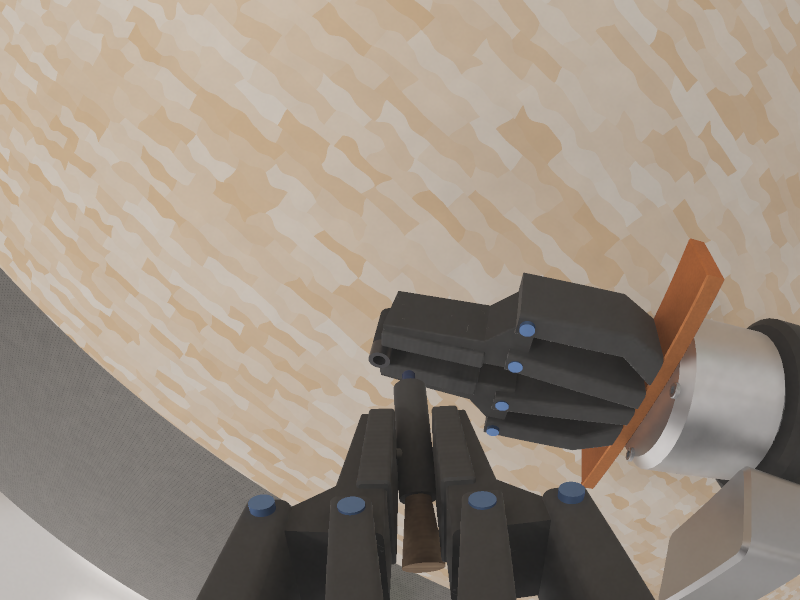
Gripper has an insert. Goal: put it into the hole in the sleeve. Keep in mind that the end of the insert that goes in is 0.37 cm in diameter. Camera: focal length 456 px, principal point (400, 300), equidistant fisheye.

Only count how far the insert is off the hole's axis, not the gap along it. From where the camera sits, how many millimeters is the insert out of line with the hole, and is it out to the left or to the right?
9 mm, to the right
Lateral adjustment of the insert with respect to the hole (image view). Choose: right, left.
Left
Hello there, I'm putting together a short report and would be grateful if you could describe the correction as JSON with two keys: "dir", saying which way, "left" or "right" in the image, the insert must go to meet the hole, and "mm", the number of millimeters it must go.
{"dir": "left", "mm": 9}
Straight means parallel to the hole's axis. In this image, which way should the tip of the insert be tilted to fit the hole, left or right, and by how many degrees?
Right, 12 degrees
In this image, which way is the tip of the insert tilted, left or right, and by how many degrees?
Left, 12 degrees
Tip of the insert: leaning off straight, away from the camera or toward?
Toward
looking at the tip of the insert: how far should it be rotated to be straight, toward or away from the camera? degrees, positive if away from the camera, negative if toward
+2°
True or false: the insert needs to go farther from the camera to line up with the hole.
True
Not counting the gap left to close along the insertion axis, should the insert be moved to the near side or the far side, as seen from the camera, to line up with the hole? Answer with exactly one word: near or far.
far
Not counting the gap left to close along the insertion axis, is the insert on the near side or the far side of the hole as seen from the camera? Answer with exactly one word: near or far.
near
